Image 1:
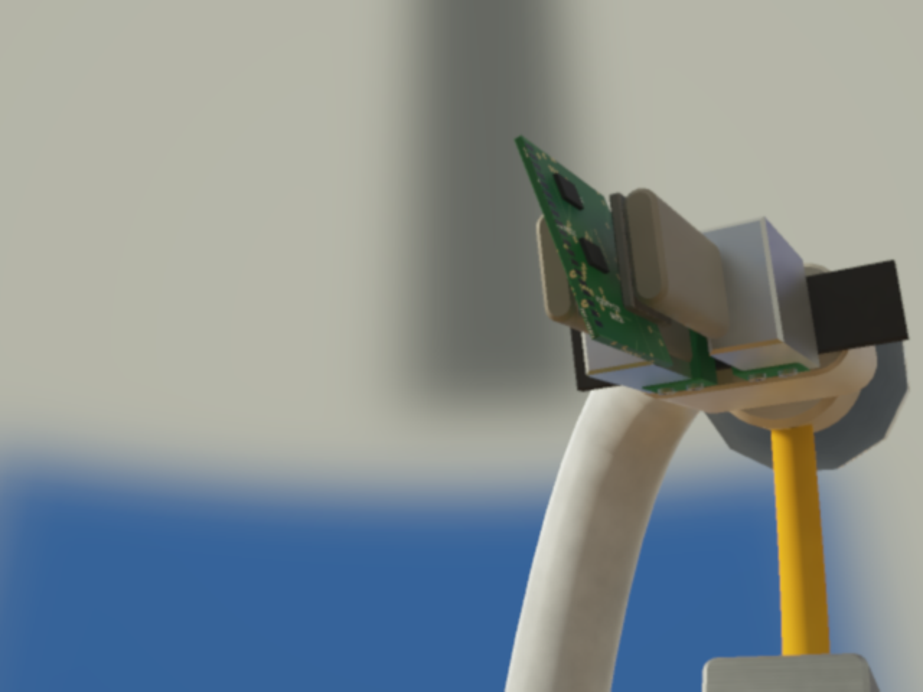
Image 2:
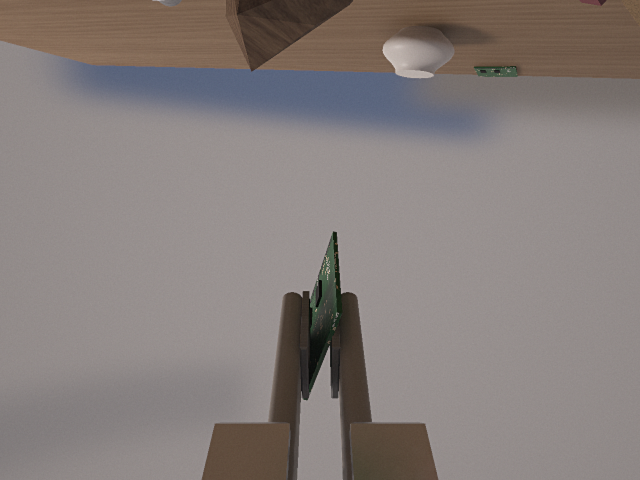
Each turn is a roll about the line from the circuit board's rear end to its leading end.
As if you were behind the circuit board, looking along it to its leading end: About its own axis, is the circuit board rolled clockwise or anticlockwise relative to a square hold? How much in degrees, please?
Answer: clockwise, 15 degrees
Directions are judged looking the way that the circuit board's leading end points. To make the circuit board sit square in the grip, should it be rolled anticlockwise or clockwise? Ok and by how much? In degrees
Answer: anticlockwise, 15 degrees
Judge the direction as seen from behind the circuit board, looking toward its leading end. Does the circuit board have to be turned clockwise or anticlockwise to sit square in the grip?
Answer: anticlockwise
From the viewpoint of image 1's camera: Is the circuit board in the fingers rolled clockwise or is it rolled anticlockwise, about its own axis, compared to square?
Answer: anticlockwise
